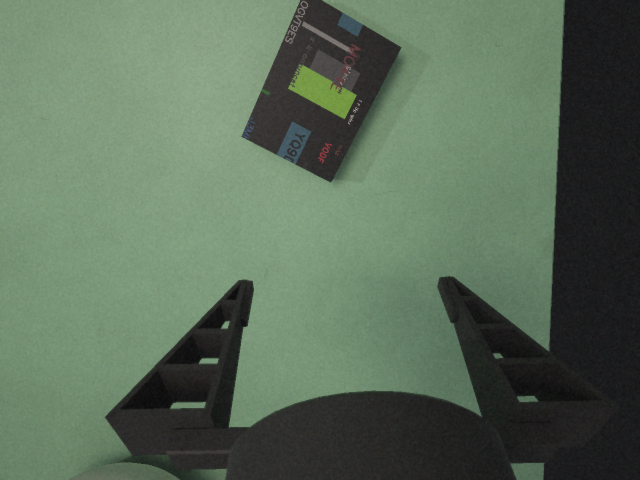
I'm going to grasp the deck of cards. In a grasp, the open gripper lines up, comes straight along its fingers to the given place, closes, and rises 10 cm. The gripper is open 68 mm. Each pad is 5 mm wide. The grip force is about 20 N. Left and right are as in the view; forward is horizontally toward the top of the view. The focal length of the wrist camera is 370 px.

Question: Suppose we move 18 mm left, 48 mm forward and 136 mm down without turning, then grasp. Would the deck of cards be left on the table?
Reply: Yes

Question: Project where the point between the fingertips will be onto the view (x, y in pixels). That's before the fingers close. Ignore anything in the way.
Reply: [305, 135]
